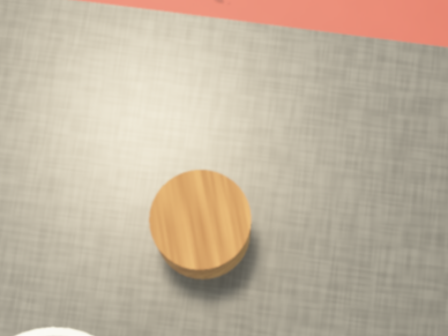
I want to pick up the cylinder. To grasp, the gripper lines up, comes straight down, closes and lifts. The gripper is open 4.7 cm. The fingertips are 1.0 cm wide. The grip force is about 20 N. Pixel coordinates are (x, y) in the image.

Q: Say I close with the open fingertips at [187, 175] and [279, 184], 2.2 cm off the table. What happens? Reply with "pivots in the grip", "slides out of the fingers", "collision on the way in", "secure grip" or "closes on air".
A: collision on the way in
